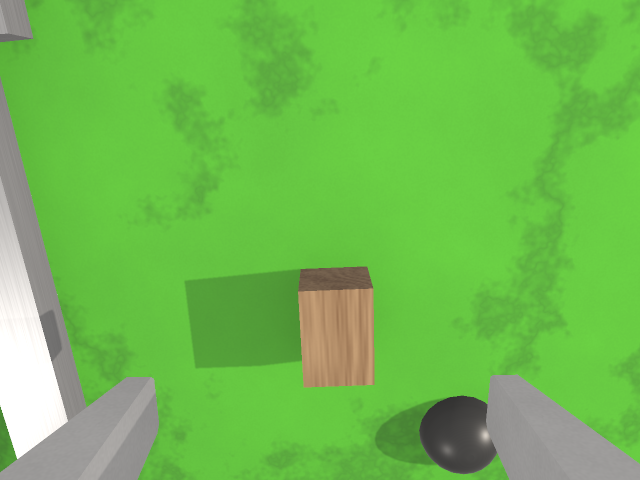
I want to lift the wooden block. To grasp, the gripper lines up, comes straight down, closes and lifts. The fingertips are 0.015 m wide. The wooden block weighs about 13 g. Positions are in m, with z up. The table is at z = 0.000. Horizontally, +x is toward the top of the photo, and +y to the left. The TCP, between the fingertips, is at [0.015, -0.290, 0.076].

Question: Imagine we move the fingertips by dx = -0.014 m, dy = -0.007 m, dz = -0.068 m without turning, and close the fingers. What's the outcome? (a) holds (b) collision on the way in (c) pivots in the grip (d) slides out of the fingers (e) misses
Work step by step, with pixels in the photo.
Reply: Open fingertips: [236, 327] and [443, 326]
Their height above the table: 0.007 m
Way in: clear.
The fingers overlap it by 0.016 m from their tips.
Width at the pads: 0.024 m
Once gripped, the pads press on it head-on.
Weight: about 13 g
Center of mass: [336, 324], 0.003 m horizontally from the middle of where it's gripped
The pads can hold that.
Answer: a

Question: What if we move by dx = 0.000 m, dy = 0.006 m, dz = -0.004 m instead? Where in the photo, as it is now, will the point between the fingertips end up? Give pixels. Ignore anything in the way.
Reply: [296, 390]

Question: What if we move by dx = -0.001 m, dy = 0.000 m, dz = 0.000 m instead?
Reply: [322, 405]
